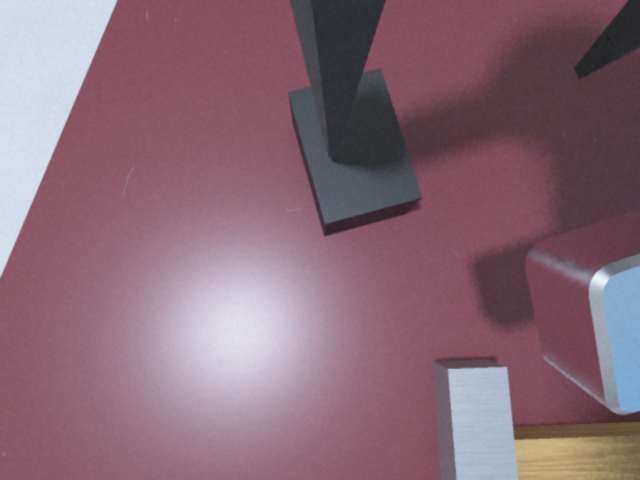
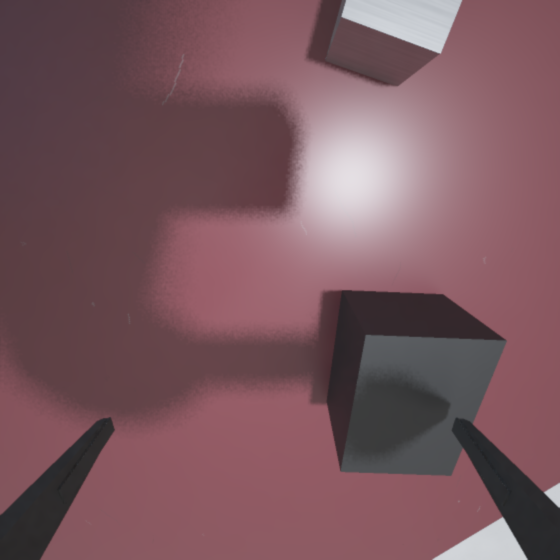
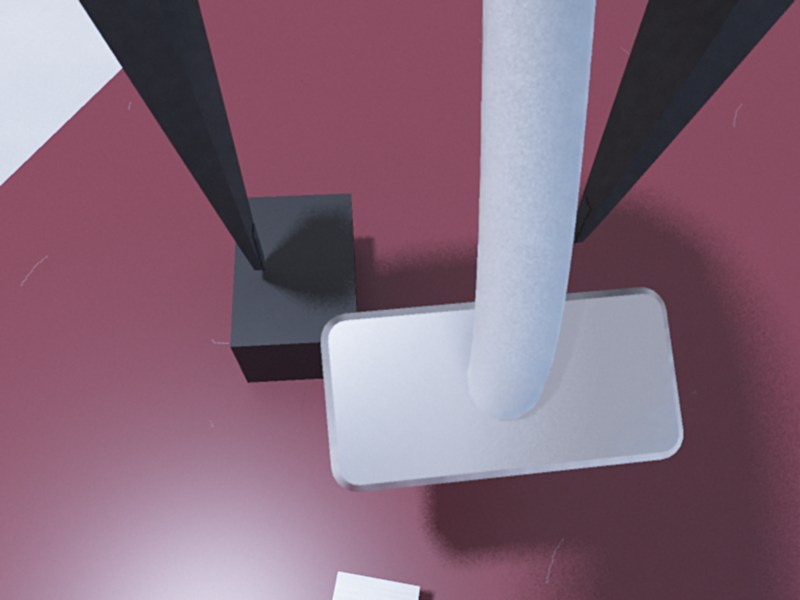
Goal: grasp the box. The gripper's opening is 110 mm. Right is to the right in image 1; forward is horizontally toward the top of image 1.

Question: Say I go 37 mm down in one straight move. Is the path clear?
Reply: No
